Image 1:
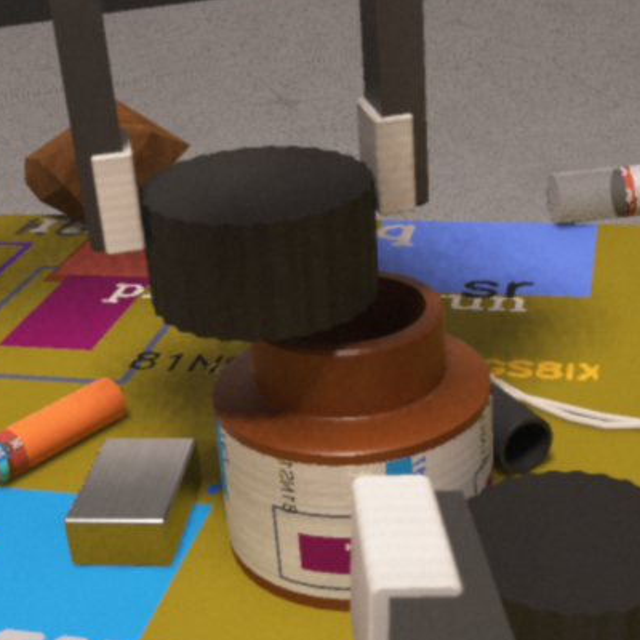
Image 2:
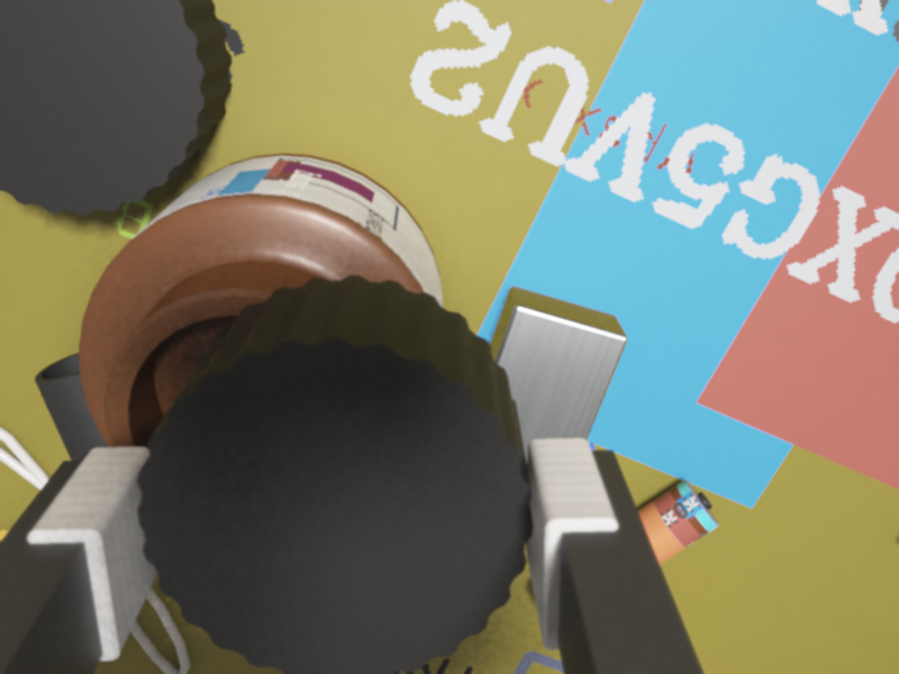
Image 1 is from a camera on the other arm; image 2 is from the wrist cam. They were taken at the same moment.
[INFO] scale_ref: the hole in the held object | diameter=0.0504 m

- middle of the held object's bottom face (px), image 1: [265, 291]
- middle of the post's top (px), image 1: [345, 307]
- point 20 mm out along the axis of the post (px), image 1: [340, 233]
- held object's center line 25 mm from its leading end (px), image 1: [257, 194]
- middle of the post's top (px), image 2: [244, 423]
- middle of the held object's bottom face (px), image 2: [353, 433]
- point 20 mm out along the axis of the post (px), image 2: [220, 479]
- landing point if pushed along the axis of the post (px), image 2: [356, 411]
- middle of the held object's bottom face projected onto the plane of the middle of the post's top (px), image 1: [268, 322]

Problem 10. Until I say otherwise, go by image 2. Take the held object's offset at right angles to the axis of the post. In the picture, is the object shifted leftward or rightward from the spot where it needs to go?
It's shifted rightward.

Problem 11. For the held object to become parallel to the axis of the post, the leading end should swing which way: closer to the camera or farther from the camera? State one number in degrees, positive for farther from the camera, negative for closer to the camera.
0

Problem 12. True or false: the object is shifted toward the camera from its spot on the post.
True
